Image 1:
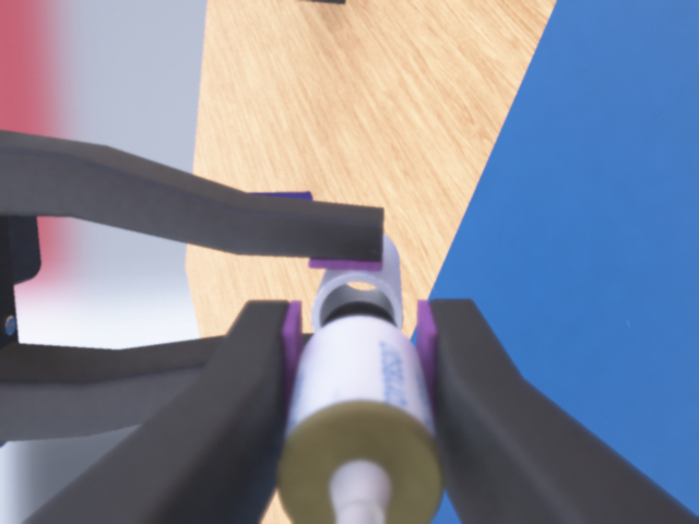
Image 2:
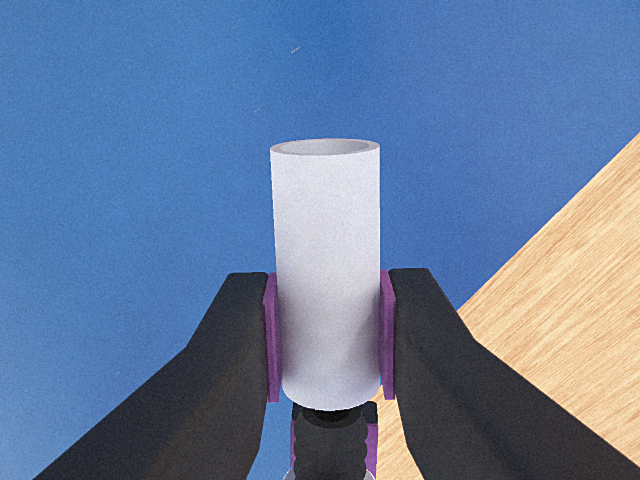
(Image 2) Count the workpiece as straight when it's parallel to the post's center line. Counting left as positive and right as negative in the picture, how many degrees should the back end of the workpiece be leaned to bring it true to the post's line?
-3°
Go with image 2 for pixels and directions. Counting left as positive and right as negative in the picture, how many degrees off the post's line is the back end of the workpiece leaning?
3°
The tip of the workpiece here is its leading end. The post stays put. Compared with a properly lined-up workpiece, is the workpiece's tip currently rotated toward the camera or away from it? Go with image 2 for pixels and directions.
The tip is rotated 3° toward the camera.
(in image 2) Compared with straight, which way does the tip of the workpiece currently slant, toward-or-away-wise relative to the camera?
Toward the camera
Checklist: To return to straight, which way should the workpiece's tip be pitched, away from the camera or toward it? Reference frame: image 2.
The tip should be pitched 3° away from the camera.
